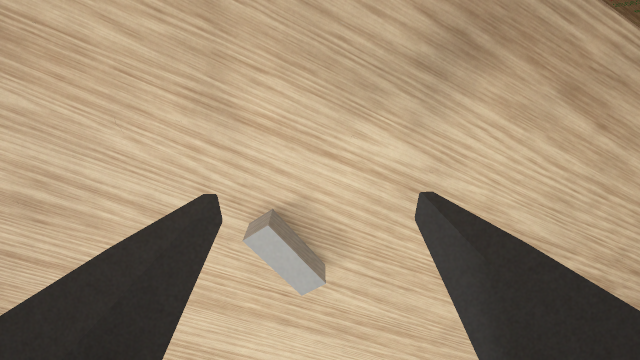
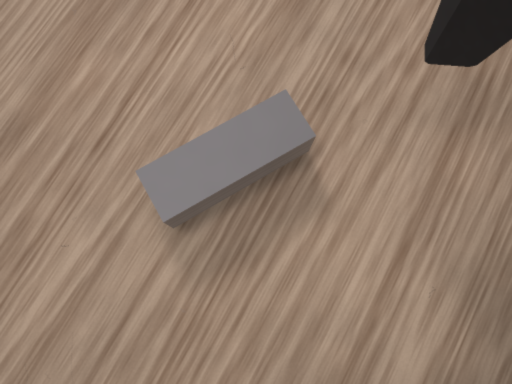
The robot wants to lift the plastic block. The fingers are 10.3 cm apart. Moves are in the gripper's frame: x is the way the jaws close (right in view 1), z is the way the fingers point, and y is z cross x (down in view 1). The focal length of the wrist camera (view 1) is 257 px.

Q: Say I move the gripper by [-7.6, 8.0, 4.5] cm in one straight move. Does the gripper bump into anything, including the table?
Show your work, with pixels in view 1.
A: Path of the gripper's tip: [318, 206] to [226, 259]
Height above the table: 5.7 cm to 1.2 cm
After 10.0 cm, a finger hits the plastic block at [304, 263].
Answer: Yes.
